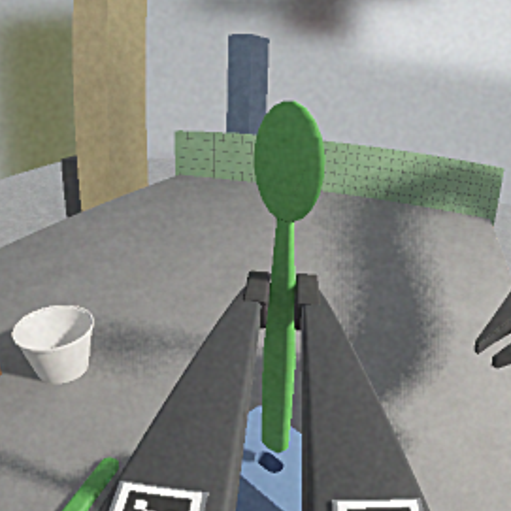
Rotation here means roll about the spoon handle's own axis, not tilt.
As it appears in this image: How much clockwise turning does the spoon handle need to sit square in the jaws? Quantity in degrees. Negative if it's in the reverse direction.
-31
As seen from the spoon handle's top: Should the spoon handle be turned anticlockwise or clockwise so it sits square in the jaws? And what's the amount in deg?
Anticlockwise, 31 degrees
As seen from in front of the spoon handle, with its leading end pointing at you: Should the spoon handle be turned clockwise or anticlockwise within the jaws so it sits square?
Clockwise
